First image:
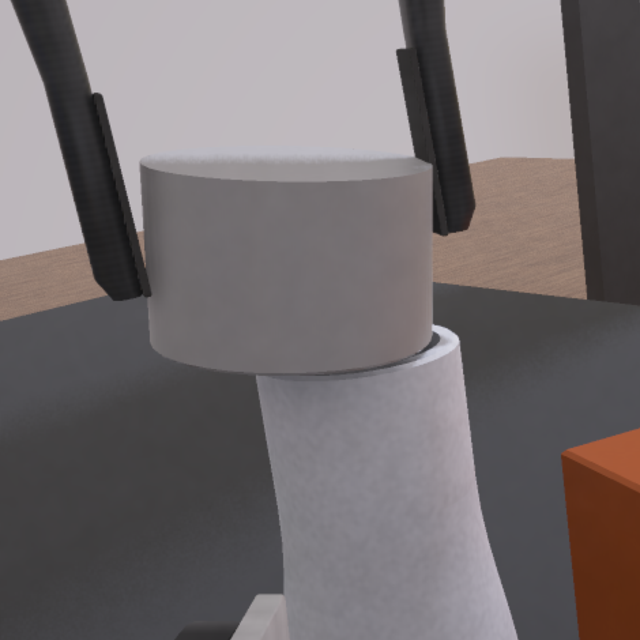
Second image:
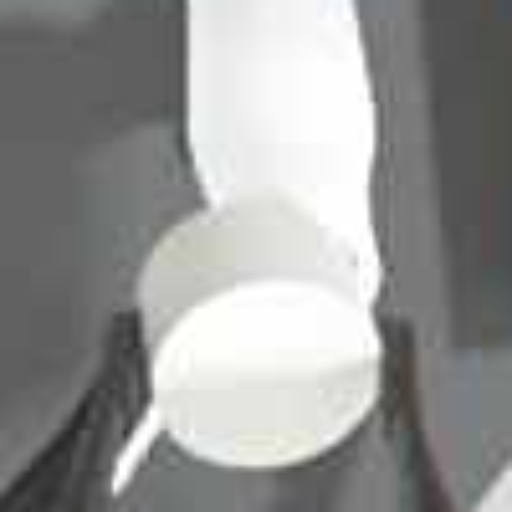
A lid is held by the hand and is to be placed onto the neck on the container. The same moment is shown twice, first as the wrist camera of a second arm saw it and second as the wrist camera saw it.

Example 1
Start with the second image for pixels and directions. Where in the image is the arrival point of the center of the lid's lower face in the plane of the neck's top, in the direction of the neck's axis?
(246, 279)
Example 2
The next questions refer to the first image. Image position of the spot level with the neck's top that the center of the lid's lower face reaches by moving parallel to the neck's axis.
(298, 358)
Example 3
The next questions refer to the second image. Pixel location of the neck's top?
(294, 278)
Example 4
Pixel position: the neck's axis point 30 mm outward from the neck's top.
(310, 449)
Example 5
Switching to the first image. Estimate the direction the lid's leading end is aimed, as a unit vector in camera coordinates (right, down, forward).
[-0.05, 0.96, 0.27]
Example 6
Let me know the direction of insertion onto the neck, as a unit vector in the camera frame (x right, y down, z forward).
[0.07, 0.96, 0.28]
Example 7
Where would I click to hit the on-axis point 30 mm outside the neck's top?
(309, 9)
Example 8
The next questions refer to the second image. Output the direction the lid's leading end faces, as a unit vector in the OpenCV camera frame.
[-0.16, -0.51, 0.85]
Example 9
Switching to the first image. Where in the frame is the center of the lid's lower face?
(295, 338)
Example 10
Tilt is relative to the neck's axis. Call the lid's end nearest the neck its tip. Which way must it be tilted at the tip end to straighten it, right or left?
right
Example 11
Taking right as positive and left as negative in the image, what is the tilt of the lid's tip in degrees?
-7°
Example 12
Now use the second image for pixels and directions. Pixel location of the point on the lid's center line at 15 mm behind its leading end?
(267, 373)
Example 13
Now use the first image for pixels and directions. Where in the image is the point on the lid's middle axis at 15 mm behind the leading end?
(290, 171)
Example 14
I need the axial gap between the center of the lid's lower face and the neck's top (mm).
1.8 mm
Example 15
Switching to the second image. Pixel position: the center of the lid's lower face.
(246, 288)
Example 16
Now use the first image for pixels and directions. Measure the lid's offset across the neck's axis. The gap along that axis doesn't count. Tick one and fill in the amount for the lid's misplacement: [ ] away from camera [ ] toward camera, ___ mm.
Toward camera, 1.0 mm
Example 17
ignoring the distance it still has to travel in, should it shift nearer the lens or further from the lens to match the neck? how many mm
further from the lens, 1.0 mm
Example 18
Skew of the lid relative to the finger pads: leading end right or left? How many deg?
left, 10 degrees
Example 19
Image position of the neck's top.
(357, 347)
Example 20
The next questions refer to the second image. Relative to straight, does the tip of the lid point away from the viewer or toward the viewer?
toward
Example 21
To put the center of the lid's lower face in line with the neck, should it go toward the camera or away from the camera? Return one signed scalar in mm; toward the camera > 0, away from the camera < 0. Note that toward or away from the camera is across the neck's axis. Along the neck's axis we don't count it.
-0.4
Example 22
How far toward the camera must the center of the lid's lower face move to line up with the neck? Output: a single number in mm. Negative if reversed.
-0.4
